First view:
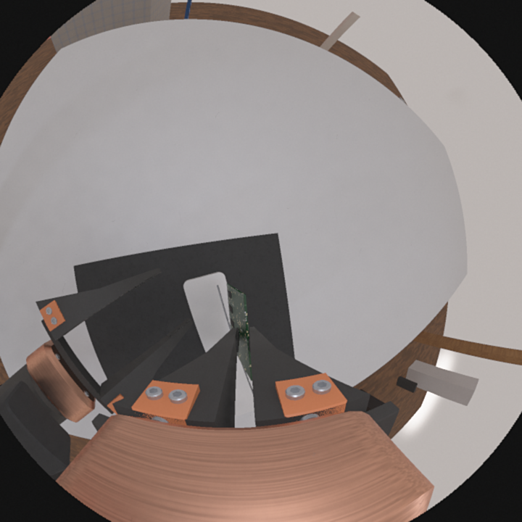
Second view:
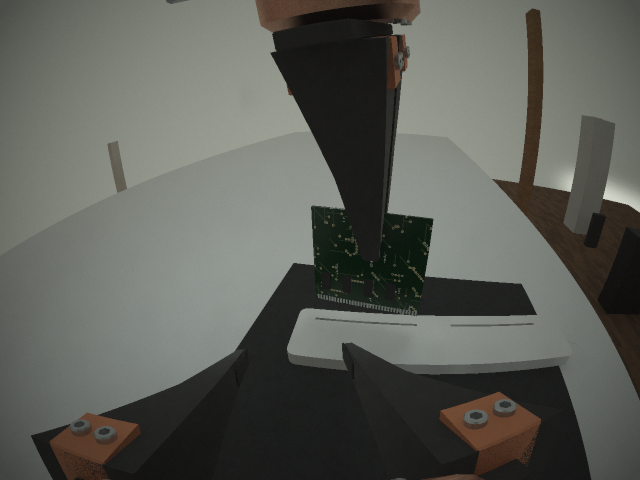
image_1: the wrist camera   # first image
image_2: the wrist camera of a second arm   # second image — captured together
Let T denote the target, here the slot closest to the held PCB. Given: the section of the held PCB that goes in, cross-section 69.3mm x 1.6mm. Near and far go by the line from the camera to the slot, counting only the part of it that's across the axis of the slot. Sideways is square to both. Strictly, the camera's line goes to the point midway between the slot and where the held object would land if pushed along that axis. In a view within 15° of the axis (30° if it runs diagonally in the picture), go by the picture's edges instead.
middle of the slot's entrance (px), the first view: (226, 315)
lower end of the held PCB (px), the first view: (230, 316)
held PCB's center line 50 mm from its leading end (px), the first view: (242, 334)
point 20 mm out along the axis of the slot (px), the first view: (229, 321)
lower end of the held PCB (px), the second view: (365, 306)
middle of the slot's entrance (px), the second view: (366, 322)
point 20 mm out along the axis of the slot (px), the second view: (367, 299)
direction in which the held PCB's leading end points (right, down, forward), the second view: [0.04, 0.90, 0.44]
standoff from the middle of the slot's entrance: 0.0117 m
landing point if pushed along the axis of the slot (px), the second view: (364, 319)
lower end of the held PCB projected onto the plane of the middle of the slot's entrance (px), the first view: (228, 313)

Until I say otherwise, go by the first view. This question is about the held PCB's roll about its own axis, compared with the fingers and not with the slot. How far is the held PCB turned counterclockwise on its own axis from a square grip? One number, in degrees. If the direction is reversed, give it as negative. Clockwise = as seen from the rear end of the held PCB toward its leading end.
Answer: 0

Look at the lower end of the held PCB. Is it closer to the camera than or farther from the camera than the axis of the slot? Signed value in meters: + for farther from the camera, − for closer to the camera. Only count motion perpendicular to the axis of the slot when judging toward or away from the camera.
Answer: -0.0006

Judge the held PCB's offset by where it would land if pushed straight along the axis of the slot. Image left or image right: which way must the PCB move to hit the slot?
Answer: Image left

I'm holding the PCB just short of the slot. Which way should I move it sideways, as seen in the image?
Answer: Left.

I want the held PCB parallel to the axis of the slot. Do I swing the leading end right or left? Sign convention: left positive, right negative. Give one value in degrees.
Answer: 0

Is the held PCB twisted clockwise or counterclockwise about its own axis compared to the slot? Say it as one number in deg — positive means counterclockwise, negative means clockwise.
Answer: -11

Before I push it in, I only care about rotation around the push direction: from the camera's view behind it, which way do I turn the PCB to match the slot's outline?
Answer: Counterclockwise

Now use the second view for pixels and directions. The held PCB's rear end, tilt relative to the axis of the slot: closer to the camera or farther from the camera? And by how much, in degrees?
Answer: 0°
